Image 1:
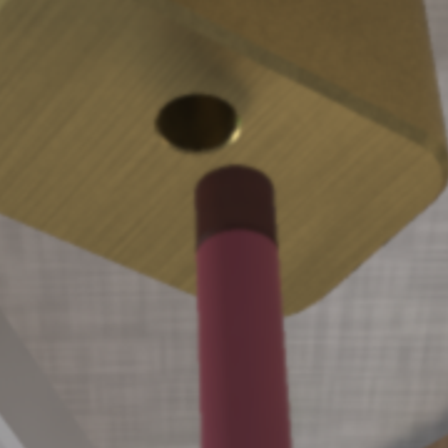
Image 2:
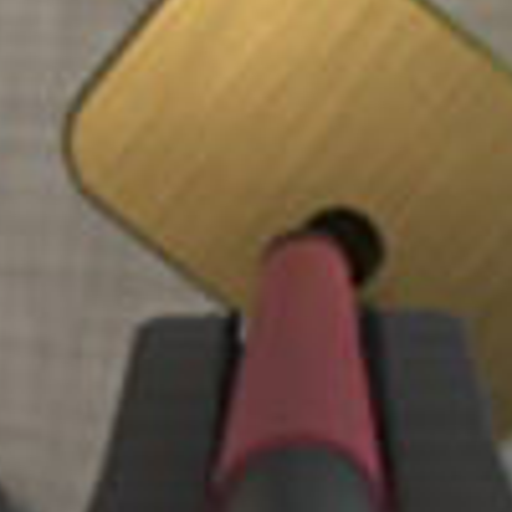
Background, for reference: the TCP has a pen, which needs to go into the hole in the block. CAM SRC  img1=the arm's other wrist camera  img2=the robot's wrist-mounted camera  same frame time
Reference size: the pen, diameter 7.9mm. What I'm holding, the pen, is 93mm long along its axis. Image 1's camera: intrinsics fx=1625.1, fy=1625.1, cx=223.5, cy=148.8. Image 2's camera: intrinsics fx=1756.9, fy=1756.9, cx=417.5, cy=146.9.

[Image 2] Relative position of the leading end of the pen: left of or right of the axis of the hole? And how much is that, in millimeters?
left, 3 mm
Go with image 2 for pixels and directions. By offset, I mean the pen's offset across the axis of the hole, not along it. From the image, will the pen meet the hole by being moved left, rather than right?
No
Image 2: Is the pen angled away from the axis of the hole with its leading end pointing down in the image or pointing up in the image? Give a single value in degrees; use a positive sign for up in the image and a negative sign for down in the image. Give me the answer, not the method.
-1
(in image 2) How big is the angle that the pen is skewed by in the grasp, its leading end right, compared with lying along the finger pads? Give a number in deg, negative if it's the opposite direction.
0
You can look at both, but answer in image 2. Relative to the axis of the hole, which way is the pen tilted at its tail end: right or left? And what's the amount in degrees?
0°
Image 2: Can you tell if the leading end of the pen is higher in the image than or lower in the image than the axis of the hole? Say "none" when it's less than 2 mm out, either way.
none
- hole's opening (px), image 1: [197, 124]
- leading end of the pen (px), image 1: [233, 184]
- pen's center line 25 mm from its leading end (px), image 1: [243, 395]
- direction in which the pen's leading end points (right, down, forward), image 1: [-0.03, -0.73, 0.69]
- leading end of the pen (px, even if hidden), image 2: [303, 270]
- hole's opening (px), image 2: [339, 251]
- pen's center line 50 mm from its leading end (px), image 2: [301, 380]
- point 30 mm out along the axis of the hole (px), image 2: [348, 306]
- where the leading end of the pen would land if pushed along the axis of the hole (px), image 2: [303, 255]
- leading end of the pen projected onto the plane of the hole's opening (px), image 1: [231, 120]
